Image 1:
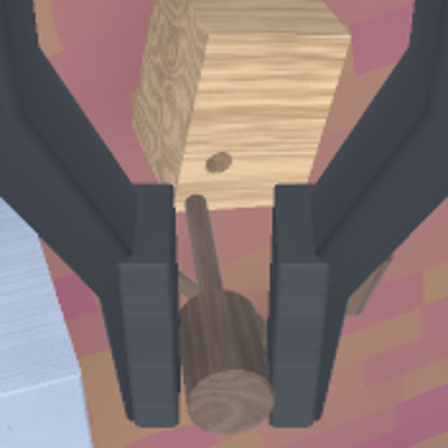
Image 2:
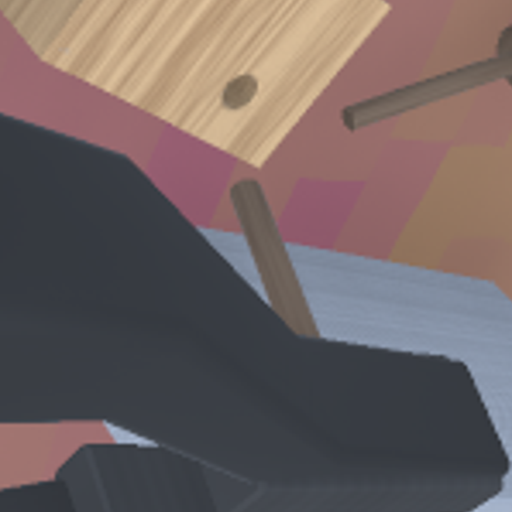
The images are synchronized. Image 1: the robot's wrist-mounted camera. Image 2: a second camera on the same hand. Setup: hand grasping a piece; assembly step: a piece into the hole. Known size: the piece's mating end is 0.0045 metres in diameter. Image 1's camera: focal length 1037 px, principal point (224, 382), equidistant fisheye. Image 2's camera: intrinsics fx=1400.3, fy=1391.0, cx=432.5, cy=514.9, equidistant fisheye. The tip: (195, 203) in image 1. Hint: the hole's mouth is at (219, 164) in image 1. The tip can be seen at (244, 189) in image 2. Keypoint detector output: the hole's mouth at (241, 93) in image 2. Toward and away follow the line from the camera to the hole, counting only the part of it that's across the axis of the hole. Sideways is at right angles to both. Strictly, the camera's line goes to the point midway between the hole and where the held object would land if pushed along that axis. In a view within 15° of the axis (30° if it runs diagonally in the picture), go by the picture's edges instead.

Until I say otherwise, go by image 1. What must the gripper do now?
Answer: Swing the piece's back end 8.1° right and 12.7° away from the camera, pivoting on its tip. Move the piece 8.0 mm right and 4.2 mm away from the camera. Then slide it straight in.
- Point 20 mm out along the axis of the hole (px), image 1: (252, 224)
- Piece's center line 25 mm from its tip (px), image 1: (208, 276)
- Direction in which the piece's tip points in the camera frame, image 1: [-0.12, -0.67, 0.74]
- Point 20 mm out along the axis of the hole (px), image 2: (316, 171)
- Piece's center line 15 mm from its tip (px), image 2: (275, 268)
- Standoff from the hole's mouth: 11.6 mm
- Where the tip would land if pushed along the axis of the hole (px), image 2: (204, 144)
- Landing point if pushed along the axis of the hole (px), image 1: (178, 168)
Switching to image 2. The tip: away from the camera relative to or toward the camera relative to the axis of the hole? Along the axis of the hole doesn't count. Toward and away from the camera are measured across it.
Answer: Away
